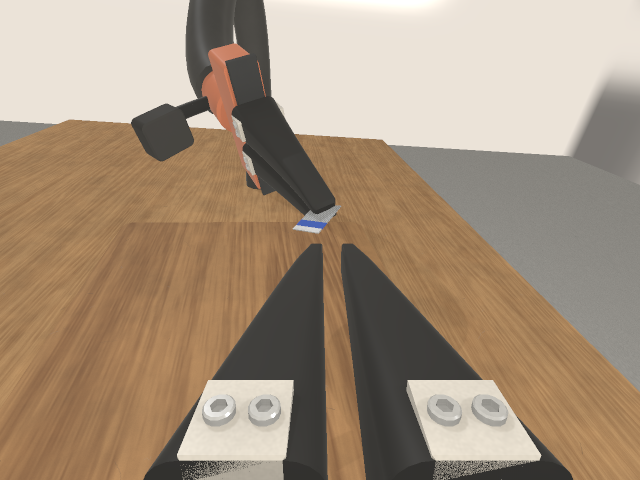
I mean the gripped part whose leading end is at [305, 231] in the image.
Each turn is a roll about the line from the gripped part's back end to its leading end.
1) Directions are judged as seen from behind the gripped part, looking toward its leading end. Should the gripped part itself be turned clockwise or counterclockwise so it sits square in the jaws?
counterclockwise

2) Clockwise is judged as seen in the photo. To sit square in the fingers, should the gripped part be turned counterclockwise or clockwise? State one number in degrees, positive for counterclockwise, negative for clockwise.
-15

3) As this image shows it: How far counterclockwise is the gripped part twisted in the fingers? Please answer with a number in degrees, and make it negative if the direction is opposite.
15
